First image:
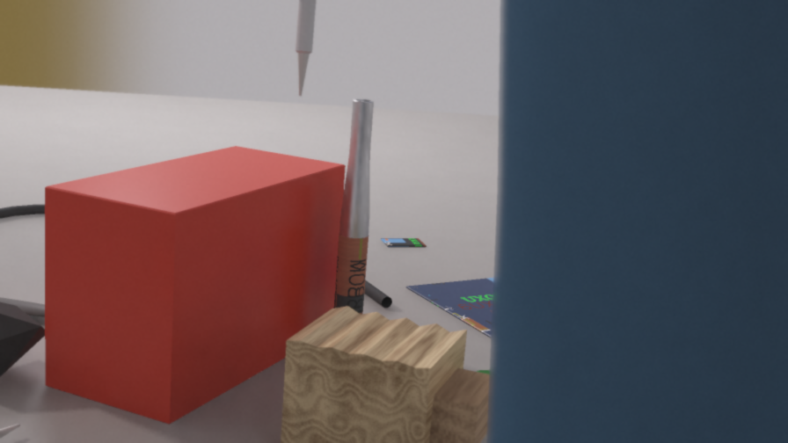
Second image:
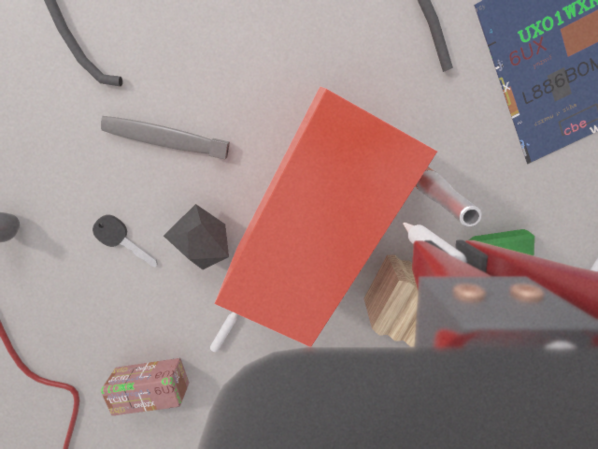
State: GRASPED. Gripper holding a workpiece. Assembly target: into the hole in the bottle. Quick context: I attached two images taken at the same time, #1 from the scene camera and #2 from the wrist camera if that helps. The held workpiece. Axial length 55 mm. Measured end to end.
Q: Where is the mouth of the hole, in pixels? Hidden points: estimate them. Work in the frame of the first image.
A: [363, 100]
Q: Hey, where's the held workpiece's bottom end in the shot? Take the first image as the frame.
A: [300, 96]
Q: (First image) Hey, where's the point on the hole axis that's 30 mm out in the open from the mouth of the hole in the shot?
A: [368, 31]
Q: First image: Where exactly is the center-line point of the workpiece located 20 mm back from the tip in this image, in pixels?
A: [303, 49]
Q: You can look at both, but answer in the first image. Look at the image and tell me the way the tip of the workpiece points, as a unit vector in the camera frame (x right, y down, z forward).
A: [-0.09, 0.99, 0.11]
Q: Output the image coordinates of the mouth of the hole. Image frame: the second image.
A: [471, 216]
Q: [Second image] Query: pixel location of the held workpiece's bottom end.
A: [404, 223]
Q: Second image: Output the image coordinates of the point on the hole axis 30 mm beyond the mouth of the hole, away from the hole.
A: [505, 244]
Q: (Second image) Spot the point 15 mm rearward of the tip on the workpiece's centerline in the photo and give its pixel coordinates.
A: [414, 231]
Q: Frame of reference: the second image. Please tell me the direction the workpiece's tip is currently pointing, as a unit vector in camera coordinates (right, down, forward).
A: [0.00, -0.21, 0.98]
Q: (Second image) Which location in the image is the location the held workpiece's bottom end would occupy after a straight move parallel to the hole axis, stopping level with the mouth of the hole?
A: [404, 223]
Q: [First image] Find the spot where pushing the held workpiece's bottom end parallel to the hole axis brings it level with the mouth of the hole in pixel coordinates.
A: [300, 96]
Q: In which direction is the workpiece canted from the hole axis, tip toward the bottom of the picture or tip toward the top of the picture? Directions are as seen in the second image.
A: Down
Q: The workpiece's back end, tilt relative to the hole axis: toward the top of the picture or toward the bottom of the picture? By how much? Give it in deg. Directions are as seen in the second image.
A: 8° up
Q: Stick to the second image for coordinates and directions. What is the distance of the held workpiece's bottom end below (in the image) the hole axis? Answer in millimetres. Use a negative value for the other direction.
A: +3.1
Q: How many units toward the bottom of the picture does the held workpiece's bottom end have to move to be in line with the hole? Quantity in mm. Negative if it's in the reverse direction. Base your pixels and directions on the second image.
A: -3.1
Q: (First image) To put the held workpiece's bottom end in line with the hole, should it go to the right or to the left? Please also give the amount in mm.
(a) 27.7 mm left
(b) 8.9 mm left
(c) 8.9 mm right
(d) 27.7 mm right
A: d
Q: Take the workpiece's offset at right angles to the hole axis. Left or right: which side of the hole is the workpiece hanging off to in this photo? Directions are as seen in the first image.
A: left
